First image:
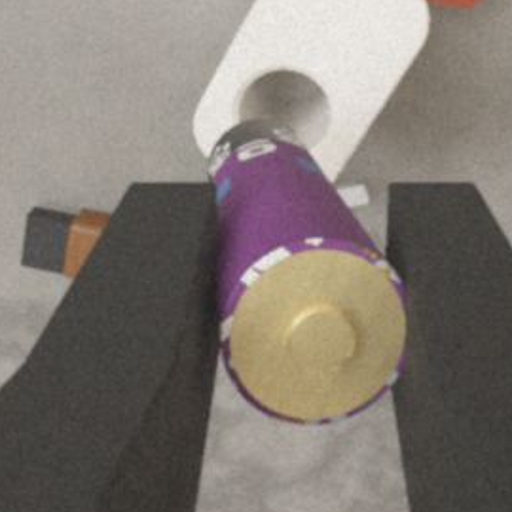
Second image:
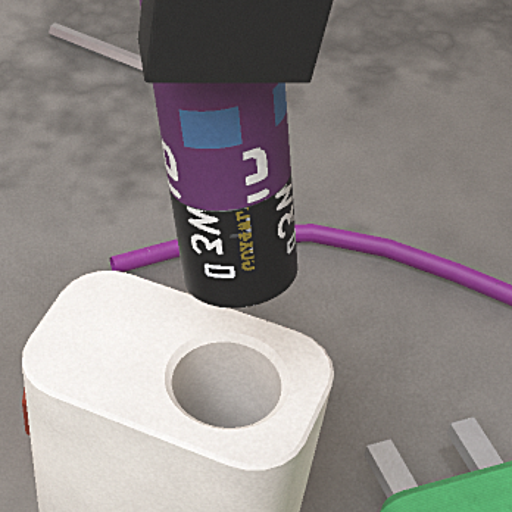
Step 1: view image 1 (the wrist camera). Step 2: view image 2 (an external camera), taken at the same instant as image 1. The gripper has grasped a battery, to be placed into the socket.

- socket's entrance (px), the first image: (284, 116)
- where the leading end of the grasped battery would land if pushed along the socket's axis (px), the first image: (270, 112)
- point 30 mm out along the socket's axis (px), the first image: (275, 169)
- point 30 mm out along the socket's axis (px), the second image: (241, 266)
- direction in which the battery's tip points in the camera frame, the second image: [0.20, 0.71, 0.67]

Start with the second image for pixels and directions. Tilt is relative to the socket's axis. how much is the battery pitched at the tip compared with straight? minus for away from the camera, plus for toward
+7.7°

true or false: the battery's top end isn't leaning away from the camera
false
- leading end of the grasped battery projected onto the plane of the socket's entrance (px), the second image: (225, 391)
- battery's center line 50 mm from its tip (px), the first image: (297, 274)
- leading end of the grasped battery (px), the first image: (258, 168)
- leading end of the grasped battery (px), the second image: (240, 273)
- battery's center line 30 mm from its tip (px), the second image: (221, 108)
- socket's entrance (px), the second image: (226, 379)
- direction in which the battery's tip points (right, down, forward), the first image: [-0.14, -0.12, 0.98]

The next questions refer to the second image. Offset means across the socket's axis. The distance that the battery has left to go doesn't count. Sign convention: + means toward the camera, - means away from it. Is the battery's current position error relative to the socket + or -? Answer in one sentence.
The error is +.
